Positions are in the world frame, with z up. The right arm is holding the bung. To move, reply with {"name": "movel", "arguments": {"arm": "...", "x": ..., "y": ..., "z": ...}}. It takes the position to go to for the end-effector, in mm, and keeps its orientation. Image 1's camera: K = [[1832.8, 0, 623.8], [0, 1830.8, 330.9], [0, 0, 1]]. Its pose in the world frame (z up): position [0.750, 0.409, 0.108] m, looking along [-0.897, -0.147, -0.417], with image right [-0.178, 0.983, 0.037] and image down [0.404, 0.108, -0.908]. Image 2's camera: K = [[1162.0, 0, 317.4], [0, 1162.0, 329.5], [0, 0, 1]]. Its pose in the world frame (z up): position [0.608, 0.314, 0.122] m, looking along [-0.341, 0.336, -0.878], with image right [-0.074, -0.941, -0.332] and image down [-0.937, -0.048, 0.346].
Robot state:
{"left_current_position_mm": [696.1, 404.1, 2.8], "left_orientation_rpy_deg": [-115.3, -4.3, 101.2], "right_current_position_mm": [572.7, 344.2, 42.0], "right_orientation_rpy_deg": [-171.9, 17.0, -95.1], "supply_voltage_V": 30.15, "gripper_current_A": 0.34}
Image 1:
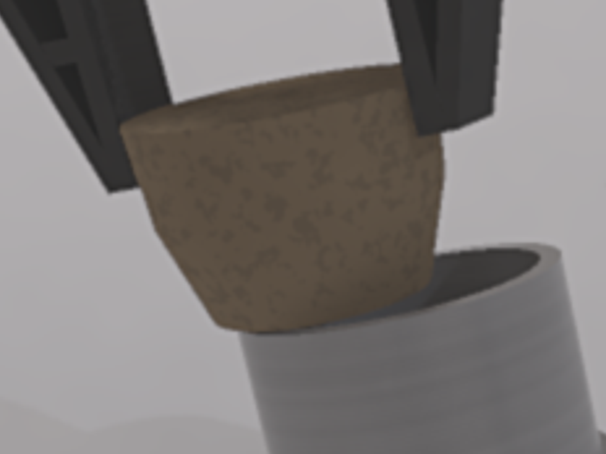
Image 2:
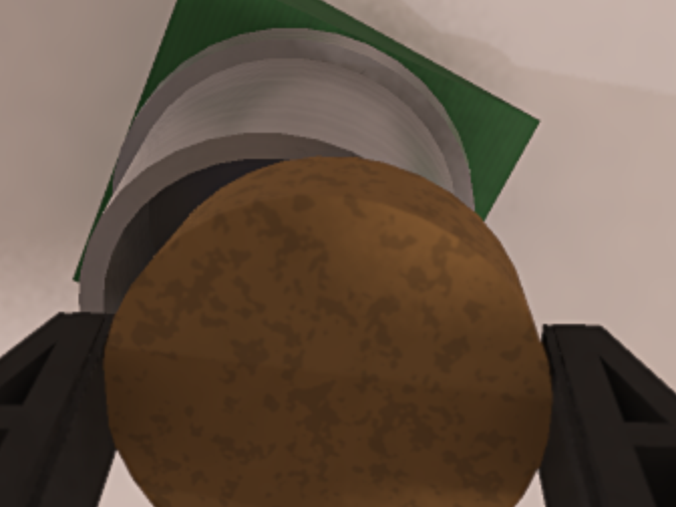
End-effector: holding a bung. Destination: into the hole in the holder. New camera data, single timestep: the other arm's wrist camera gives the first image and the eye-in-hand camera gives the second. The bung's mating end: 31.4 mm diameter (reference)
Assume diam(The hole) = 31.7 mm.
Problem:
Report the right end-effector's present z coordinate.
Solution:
42.0 mm
